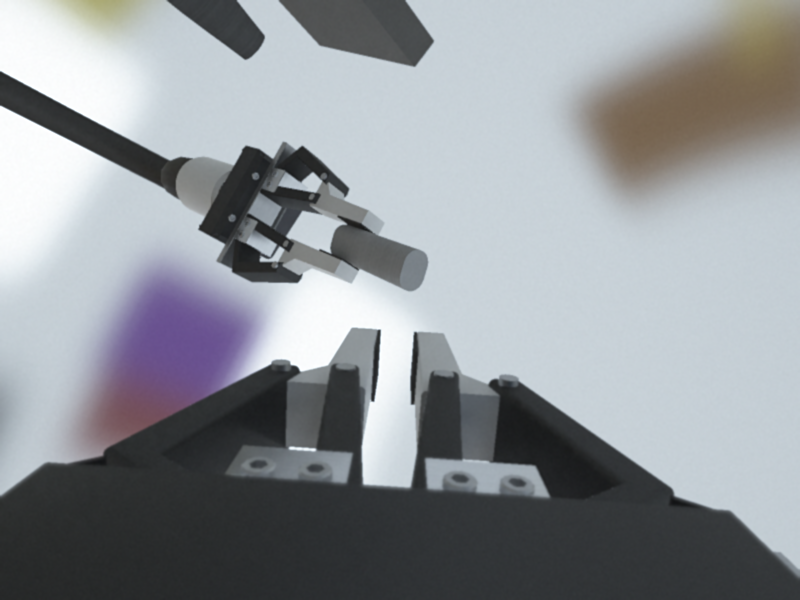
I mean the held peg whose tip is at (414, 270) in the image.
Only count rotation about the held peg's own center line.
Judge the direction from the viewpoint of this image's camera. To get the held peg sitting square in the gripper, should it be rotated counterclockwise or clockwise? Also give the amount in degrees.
16° clockwise
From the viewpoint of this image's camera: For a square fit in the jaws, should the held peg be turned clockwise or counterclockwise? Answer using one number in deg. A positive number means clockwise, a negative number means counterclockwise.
16
